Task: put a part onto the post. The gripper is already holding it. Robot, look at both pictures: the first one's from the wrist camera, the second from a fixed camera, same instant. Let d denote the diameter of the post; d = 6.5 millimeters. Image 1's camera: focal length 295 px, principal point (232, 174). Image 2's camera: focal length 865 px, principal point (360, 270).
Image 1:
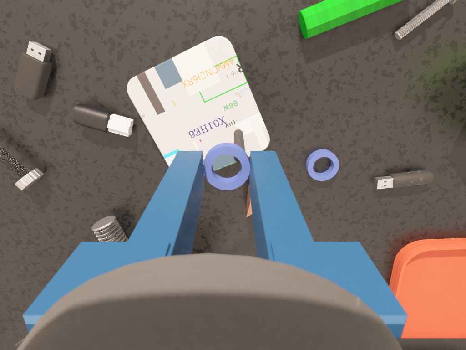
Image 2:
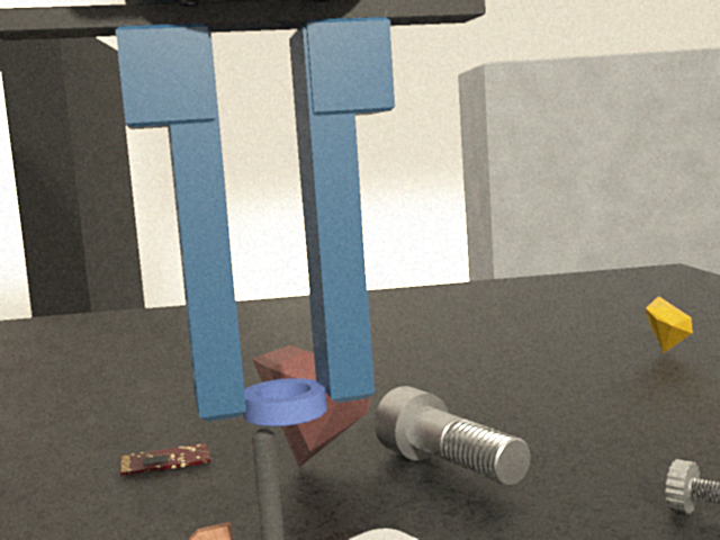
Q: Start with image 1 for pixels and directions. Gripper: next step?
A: Shift the part 7.0 mm to the right. Then guide it straight on.

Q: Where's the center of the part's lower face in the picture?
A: (226, 164)

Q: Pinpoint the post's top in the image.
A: (240, 158)

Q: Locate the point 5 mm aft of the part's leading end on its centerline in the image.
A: (226, 167)

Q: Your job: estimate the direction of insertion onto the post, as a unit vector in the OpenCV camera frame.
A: [0.00, -0.38, 0.92]

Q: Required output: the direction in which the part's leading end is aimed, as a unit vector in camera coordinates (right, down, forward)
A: [0.00, -0.38, 0.92]

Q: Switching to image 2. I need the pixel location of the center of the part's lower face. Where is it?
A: (285, 412)

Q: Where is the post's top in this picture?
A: (263, 430)

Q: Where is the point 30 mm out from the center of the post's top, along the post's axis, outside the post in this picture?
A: (253, 326)

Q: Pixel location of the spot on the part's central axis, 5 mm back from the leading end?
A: (283, 395)

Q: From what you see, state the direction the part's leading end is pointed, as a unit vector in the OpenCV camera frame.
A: [0.07, 0.99, 0.15]

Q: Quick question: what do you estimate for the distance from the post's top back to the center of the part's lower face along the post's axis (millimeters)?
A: 3.5 mm

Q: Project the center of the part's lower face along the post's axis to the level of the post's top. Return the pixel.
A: (286, 424)

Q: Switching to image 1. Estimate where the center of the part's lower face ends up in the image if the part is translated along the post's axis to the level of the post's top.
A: (227, 161)
